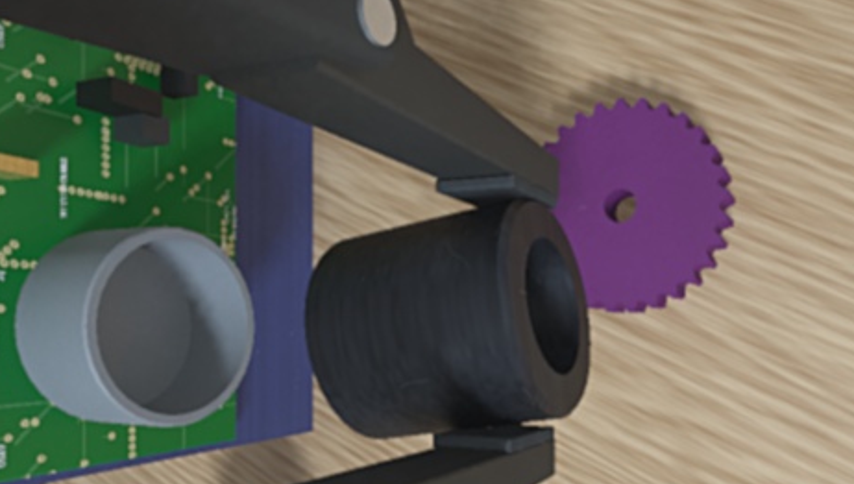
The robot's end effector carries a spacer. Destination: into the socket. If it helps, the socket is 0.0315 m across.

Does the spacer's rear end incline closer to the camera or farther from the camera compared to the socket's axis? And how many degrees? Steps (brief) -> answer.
If it were straight, the spacer would be seen about 55° from end-on
It's seen about 55° from end-on
Its rear end leans 55 - 55 = 0°
So: 0 deg
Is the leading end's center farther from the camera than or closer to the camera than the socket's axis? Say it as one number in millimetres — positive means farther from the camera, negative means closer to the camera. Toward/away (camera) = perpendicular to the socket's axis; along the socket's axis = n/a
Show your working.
Leading end at (374,338), socket at (180,326)
Gap along the axis ≈ 42.5 mm
Pushed straight in, it lands at (170,335)
Its miss has a component of 10.0 px closer to the camera
Scale that way ≈ 4.85 px/mm
Offset = 10.0 / 4.85 = 2.1 mm
So: -2.1
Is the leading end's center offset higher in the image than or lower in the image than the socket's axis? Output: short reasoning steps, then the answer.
Leading end at (374,338), socket at (180,326)
Gap along the axis ≈ 42.5 mm
Pushed straight in, it lands at (170,335)
Its miss has a component of 8.7 px down in the image
Scale that way ≈ 5.66 px/mm
Offset = 8.7 / 5.66 = 1.5 mm
So: Lower
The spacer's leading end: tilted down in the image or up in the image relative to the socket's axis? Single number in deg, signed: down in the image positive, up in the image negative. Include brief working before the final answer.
Leading end at (374,338)
20 mm back along its center line: (490,317)
If it were straight, that would be at (491,339)
The difference has a component of 22.1 px up in the image
At about 6.95 px/mm, that's 22.1 / 6.95 = 3.2 mm
Its rear end leans asin(3.2 / 20) = 9° that way, so its leading end points down in the image
So: 9
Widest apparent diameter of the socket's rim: 177 px
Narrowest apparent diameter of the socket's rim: 151 px
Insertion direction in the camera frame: [-0.93, -0.01, 0.36]
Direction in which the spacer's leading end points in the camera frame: [-0.92, 0.15, 0.36]
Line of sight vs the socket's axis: 41 deg
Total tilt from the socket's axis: 9 deg
